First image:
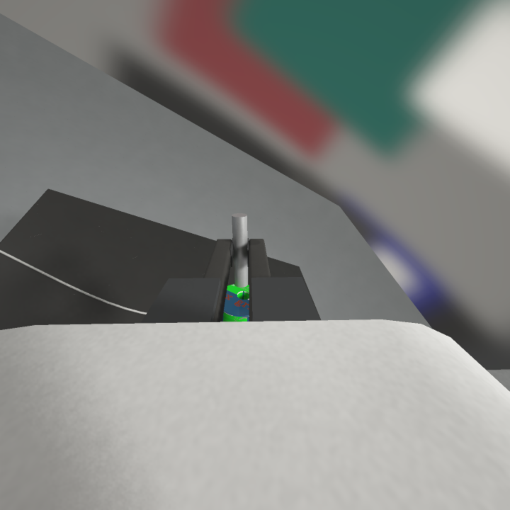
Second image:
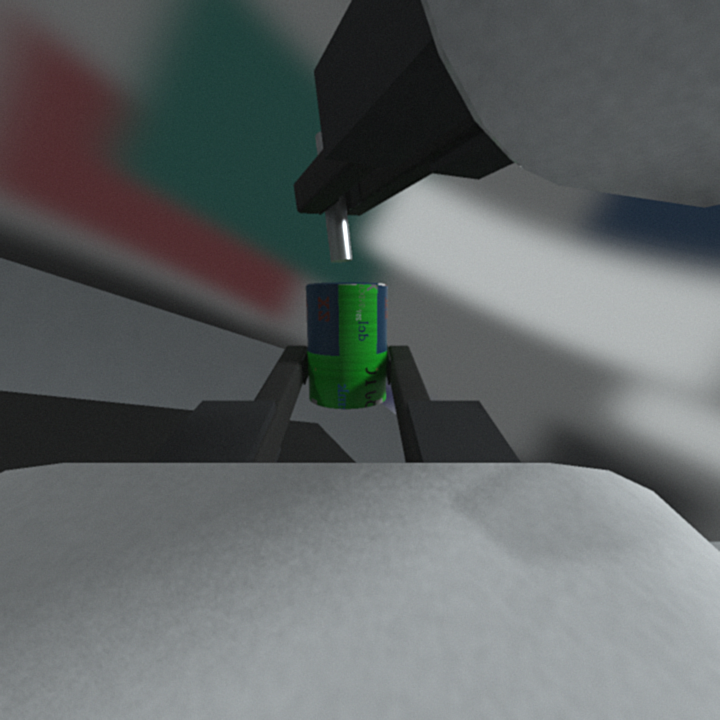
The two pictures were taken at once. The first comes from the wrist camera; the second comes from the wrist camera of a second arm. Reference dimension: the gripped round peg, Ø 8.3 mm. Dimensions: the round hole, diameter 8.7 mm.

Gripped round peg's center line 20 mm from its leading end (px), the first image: [240, 254]
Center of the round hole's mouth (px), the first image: [243, 295]
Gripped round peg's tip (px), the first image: [241, 283]
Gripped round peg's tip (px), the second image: [341, 260]
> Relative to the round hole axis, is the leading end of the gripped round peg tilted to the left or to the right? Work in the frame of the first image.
Right
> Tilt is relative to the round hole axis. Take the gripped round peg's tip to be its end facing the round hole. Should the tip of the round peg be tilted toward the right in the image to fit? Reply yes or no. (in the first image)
no
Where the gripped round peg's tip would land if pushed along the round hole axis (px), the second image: [341, 285]
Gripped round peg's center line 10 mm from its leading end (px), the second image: [338, 233]
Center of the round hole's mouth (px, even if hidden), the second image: [346, 285]
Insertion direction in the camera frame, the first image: [-0.11, 0.88, 0.46]
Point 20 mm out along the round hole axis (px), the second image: [346, 232]
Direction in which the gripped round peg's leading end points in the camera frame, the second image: [0.11, 0.98, 0.19]
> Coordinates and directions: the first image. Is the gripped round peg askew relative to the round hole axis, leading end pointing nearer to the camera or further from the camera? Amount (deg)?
Nearer, 2 degrees
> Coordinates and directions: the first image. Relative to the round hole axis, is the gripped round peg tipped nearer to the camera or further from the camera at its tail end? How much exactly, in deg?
Further, 2 degrees
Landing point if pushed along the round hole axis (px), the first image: [240, 295]
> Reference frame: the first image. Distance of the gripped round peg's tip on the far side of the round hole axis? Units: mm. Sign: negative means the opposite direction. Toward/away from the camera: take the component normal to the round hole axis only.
-1
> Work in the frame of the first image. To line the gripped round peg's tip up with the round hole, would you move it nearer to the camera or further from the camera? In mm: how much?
Further, 1 mm
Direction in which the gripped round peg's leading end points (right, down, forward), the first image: [0.00, 0.90, 0.43]
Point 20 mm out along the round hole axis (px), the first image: [246, 269]
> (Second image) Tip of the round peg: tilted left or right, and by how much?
Right by 6°
